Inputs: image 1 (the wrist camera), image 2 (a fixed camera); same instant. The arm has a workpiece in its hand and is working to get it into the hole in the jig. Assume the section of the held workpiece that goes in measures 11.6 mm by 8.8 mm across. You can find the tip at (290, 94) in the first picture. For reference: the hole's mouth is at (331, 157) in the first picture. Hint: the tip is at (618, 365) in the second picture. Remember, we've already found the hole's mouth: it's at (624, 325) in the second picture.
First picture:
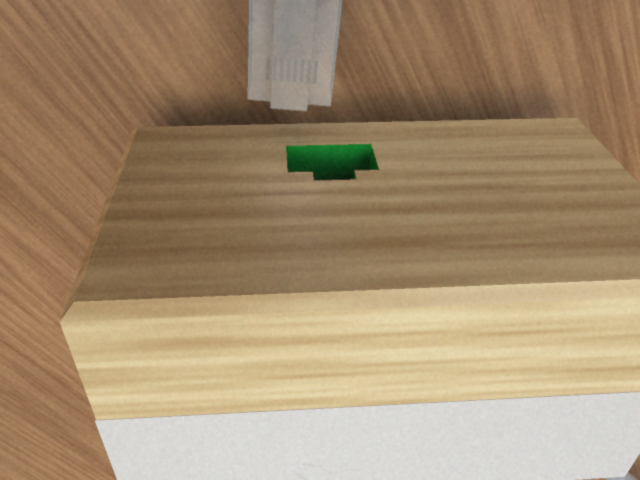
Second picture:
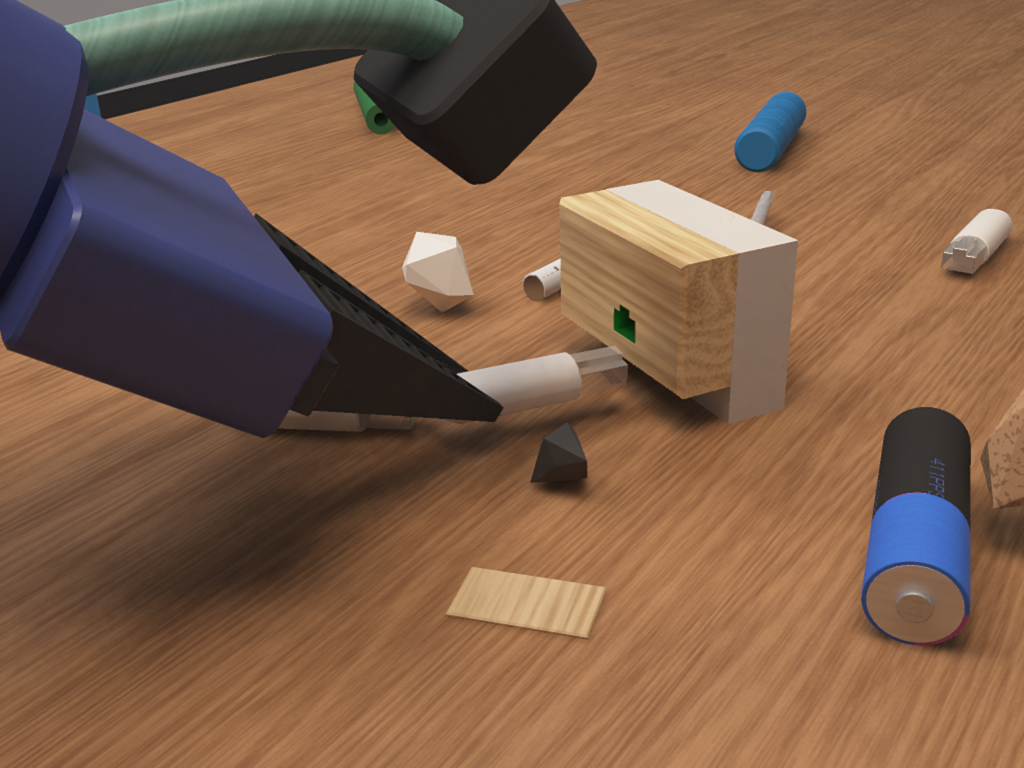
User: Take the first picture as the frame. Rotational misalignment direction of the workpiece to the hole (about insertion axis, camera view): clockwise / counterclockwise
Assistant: clockwise

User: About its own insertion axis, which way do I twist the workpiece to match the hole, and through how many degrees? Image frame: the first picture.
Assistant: Counterclockwise, through 4 degrees.

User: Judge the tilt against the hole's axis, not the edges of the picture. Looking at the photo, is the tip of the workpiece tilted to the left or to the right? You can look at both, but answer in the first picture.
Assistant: To the left.

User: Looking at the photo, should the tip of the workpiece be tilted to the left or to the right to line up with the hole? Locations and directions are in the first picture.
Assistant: To the right.

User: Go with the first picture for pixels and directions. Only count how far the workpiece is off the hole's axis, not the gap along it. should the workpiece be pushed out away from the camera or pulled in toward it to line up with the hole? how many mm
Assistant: pulled in toward the camera, 9.3 mm

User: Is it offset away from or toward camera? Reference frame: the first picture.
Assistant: Away

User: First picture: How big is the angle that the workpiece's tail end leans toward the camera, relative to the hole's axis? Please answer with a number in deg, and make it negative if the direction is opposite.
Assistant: 0

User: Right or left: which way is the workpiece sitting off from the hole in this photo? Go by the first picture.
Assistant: left
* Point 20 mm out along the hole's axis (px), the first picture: (336, 5)
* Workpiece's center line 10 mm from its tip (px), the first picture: (294, 23)
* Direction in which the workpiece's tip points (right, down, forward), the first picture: [-0.09, 0.78, 0.61]
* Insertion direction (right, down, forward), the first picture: [-0.01, 0.79, 0.62]
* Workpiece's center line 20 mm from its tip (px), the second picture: (555, 378)
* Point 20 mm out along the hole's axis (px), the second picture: (564, 339)
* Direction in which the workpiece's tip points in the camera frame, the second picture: [0.93, -0.19, 0.32]
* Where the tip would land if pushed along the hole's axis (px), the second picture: (633, 362)
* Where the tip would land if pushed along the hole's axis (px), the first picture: (290, 125)

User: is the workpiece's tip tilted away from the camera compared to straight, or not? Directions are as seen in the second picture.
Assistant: no

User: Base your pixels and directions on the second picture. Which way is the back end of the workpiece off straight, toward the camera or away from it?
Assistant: Away from the camera, by 4°.
